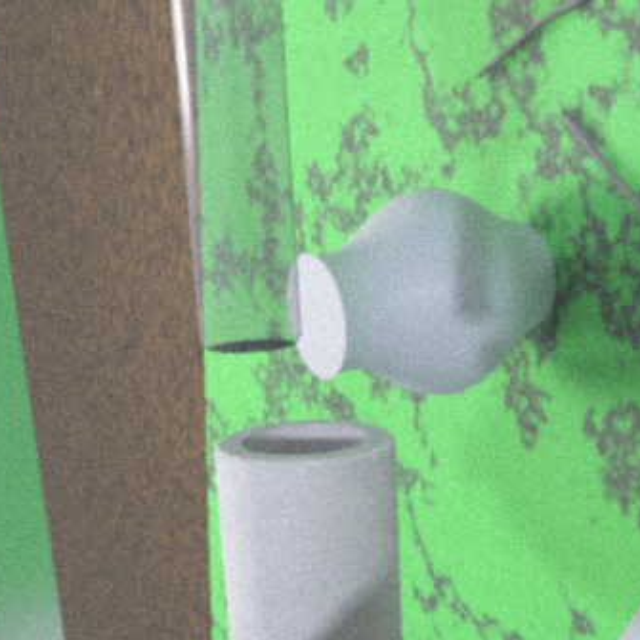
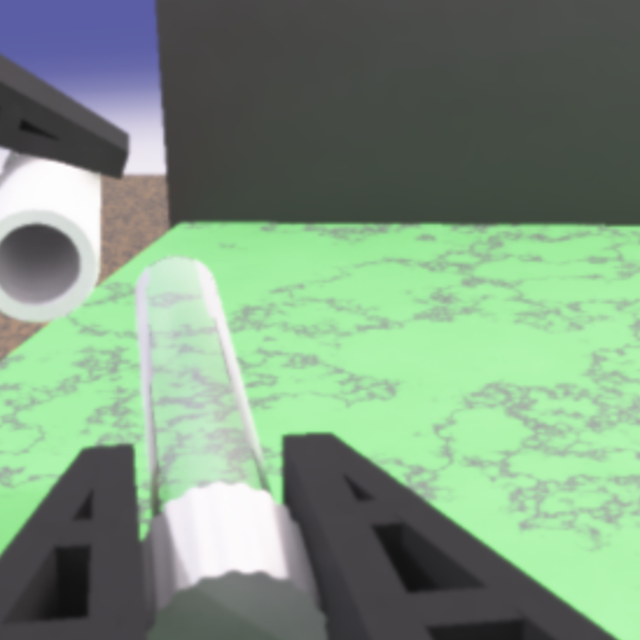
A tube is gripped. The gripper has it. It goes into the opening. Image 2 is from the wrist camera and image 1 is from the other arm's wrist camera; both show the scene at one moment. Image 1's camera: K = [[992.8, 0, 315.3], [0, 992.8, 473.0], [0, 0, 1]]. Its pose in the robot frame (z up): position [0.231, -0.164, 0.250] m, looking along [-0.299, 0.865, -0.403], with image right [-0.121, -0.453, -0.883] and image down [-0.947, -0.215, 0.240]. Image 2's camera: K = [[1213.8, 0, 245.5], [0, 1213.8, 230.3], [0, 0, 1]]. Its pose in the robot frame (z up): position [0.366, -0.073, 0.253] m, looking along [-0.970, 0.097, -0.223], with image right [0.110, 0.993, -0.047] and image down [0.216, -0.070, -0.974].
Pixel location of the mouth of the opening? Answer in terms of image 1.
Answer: (304, 438)

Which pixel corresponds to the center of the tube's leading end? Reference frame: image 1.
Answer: (251, 345)

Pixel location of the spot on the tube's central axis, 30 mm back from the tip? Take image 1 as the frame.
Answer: (229, 41)

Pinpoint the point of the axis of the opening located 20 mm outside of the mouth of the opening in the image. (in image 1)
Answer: (290, 211)

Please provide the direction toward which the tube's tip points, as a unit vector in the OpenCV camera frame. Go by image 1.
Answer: [0.06, 0.96, 0.27]

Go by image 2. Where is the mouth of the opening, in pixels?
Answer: (37, 265)

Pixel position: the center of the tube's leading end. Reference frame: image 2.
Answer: (175, 292)

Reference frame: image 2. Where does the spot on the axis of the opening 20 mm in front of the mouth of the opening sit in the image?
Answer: (28, 319)

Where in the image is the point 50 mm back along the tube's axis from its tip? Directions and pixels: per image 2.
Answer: (207, 477)

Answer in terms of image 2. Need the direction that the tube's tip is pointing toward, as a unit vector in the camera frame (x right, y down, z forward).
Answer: [-0.11, -0.29, 0.95]

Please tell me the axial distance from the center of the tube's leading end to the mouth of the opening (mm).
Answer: 6.2 mm

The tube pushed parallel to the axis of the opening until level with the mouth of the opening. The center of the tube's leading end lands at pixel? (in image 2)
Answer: (172, 276)

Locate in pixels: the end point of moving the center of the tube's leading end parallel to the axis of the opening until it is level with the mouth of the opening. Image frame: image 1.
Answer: (255, 403)

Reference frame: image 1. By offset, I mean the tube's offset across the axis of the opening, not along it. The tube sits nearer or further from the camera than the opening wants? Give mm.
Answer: Further, 17.6 mm.

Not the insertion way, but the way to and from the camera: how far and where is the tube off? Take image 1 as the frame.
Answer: 17.6 mm too far from the camera
